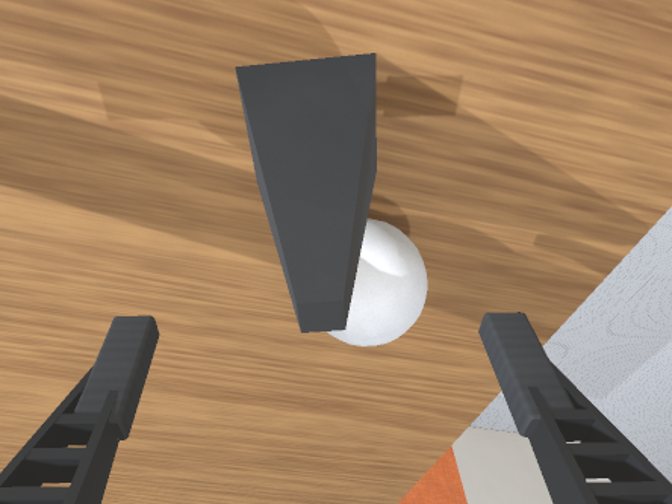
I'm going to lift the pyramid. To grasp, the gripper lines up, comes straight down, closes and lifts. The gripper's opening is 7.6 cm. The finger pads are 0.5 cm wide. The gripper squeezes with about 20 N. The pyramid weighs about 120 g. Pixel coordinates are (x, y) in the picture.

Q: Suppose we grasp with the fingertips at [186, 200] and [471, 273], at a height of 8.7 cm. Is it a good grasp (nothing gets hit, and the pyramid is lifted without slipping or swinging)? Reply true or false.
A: false
